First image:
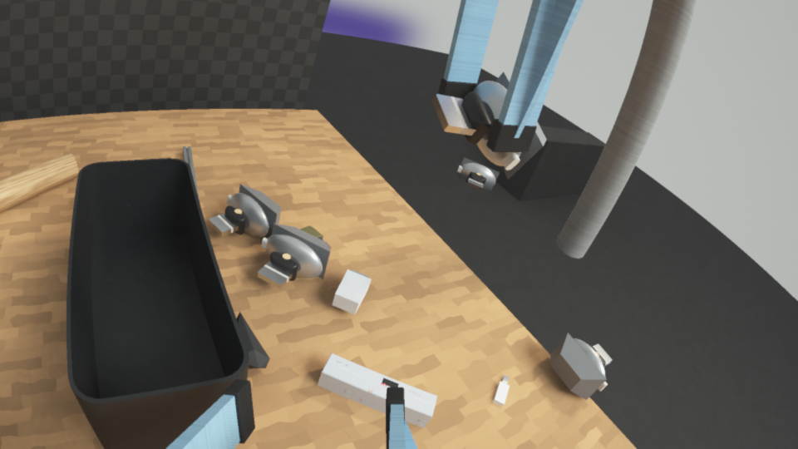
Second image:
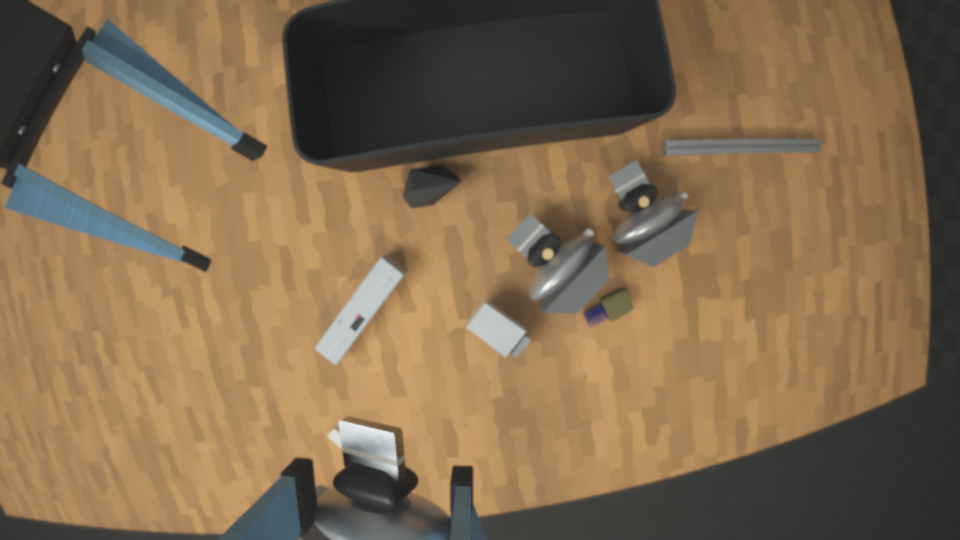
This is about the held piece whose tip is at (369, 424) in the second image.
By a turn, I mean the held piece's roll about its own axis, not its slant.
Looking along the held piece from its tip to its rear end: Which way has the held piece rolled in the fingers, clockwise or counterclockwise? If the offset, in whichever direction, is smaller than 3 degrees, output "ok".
clockwise

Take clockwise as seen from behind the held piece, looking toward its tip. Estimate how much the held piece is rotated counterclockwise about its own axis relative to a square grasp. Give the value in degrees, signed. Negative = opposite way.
23.6

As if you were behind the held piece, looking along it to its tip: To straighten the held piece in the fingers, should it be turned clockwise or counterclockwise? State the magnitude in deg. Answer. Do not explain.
23.6 degrees clockwise

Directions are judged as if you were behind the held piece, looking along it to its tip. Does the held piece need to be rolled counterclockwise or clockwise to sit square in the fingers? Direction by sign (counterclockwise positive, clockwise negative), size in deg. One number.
-23.6
